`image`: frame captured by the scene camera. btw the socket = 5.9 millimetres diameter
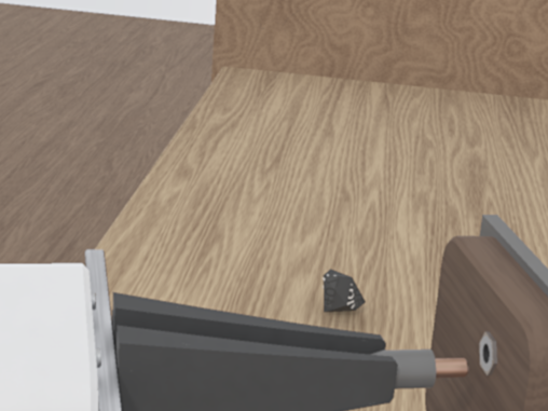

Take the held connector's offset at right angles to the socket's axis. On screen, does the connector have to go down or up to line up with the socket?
Up
